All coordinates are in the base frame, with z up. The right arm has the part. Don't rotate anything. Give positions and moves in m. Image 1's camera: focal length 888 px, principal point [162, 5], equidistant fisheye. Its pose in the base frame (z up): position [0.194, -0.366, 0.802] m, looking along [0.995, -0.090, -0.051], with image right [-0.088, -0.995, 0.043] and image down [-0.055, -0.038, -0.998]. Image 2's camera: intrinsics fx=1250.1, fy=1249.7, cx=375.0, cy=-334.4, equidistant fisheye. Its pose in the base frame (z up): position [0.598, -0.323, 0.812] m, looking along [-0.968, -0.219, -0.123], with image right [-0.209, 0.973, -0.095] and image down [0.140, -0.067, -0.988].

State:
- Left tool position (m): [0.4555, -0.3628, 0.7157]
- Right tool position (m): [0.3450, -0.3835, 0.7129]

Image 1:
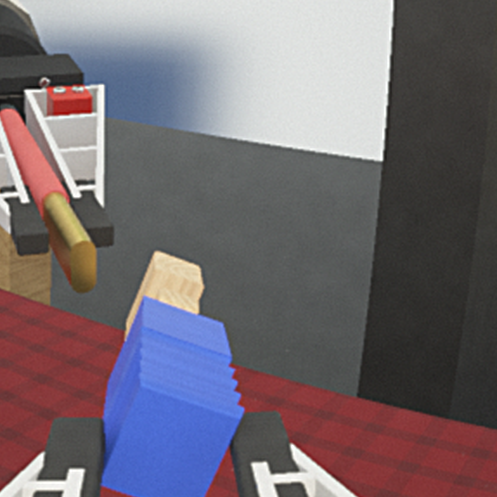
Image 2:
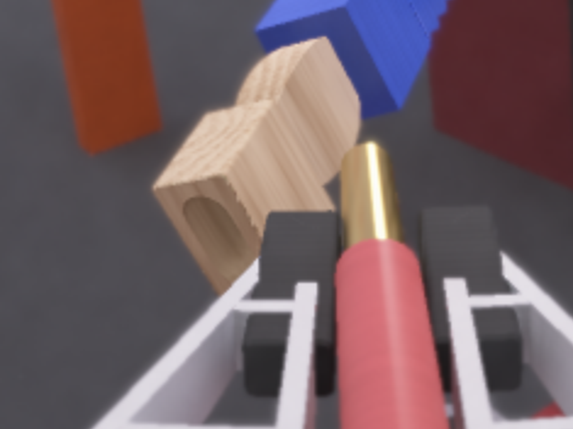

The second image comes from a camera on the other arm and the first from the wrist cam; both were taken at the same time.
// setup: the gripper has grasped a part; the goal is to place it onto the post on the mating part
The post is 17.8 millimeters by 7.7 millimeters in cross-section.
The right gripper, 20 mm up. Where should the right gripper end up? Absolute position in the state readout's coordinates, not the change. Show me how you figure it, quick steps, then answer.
Now at [0.3450, -0.3835, 0.7129]
Move by [0.0000, 0.0000, 0.0200]
x: 0.3450 + 0.0000 = 0.3450
y: -0.3835 + 0.0000 = -0.3835
z: 0.7129 + 0.0200 = 0.7329
=> [0.3450, -0.3835, 0.7329]

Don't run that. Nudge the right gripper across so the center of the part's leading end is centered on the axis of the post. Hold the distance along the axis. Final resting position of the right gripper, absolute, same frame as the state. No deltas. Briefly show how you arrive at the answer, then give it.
Now at [0.3450, -0.3835, 0.7129]
Move by [-0.0073, 0.0221, 0.0080]
x: 0.3450 - 0.0073 = 0.3377
y: -0.3835 + 0.0221 = -0.3614
z: 0.7129 + 0.0080 = 0.7209
=> [0.3377, -0.3614, 0.7209]
